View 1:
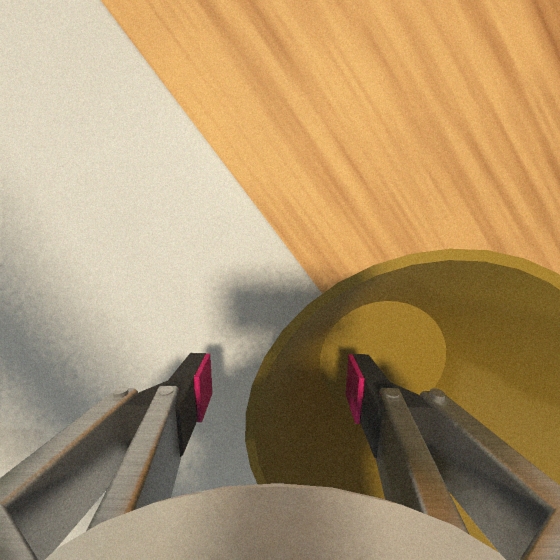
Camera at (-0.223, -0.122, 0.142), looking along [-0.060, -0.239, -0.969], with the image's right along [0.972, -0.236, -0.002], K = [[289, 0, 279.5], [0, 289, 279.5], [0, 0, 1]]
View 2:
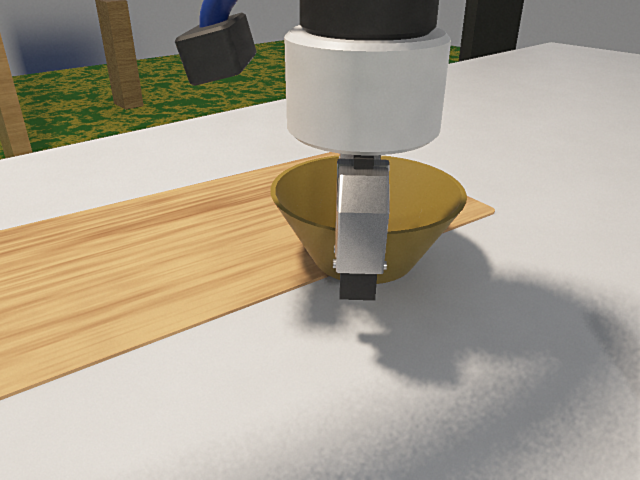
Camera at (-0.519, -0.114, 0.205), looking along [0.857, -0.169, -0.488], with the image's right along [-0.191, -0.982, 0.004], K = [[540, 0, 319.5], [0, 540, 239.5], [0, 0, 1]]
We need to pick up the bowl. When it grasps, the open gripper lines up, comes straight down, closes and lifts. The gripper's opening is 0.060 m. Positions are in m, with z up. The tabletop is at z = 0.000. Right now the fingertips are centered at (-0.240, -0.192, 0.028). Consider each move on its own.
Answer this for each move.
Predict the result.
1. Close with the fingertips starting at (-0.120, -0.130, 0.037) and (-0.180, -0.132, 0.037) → The fingers miss it, and close on air.
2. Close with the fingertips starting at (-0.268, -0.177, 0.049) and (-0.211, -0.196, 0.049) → It swings in the fingers, since they grip too far from its center of mass.
